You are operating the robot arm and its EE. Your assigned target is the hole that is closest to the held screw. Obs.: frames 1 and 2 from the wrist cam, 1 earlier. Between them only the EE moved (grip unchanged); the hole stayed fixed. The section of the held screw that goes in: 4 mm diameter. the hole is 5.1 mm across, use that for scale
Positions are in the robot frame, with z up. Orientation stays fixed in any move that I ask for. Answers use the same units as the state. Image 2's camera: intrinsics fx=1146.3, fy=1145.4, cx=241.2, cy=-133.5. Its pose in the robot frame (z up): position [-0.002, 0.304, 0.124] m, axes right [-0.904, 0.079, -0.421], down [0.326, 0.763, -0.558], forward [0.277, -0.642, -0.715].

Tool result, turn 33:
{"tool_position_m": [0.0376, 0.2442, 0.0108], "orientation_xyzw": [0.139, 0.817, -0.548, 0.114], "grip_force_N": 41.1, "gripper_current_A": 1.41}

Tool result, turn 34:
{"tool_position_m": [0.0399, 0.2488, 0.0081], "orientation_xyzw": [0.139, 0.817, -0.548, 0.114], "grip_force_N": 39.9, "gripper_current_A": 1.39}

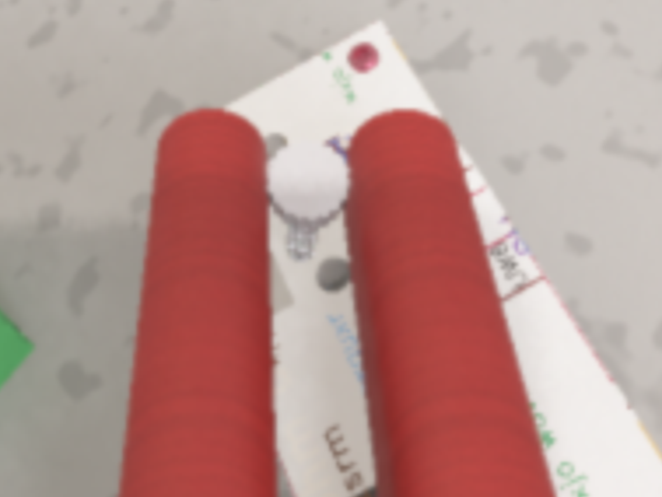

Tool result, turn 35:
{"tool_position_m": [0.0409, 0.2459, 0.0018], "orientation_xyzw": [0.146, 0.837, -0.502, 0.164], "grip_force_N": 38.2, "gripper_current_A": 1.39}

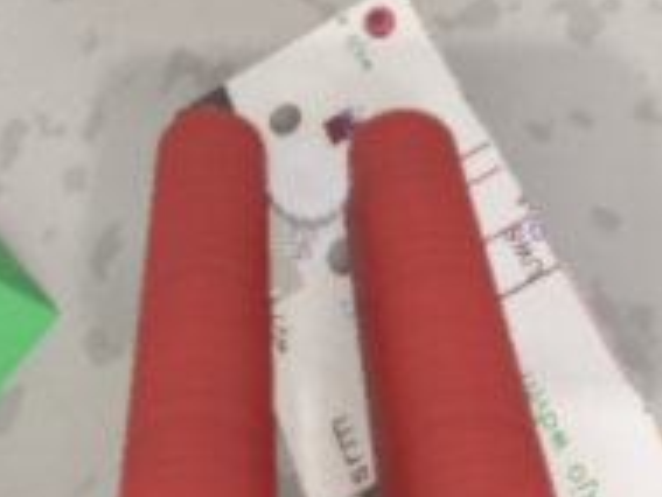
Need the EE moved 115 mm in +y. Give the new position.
[0.0409, 0.3609, 0.0018]
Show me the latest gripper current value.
1.39 A
